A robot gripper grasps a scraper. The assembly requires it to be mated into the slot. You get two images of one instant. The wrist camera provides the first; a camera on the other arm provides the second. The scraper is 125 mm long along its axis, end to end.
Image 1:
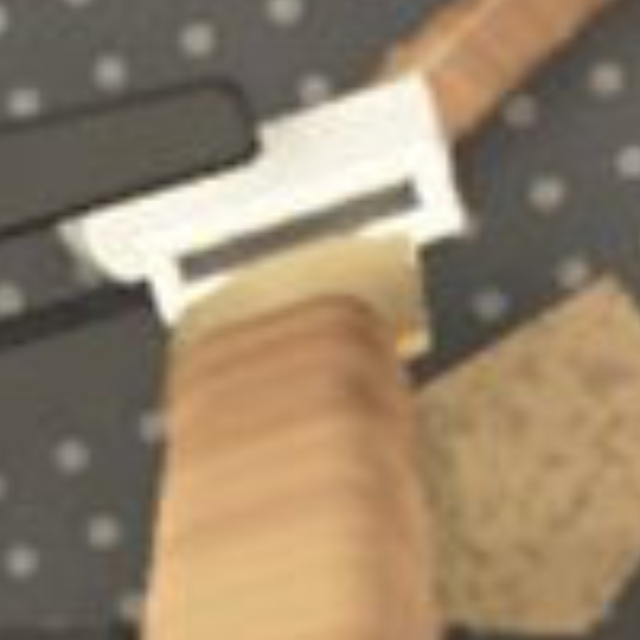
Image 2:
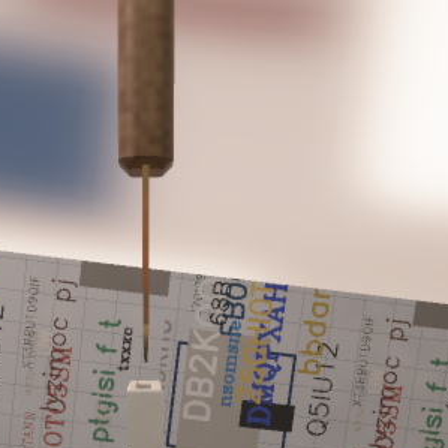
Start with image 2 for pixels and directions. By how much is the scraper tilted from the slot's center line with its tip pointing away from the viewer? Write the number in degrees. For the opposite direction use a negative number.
0
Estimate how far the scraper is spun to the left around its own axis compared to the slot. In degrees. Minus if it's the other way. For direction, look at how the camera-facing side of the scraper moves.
0
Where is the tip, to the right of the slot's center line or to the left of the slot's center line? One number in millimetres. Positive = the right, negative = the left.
0
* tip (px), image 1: (295, 252)
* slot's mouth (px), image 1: (299, 235)
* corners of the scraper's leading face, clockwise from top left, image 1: (260, 260), (328, 237), (331, 245), (262, 267)
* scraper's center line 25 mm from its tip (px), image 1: (294, 333)
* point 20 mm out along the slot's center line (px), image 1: (299, 296)
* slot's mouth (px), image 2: (145, 384)
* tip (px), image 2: (145, 362)
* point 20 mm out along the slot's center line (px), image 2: (145, 289)
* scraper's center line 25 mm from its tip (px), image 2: (145, 240)
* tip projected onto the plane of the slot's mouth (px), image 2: (145, 384)
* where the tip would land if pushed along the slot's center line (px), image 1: (295, 238)
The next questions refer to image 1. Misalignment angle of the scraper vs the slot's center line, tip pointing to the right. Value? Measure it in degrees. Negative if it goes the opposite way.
0
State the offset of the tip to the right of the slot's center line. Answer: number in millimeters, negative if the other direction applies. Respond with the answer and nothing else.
0
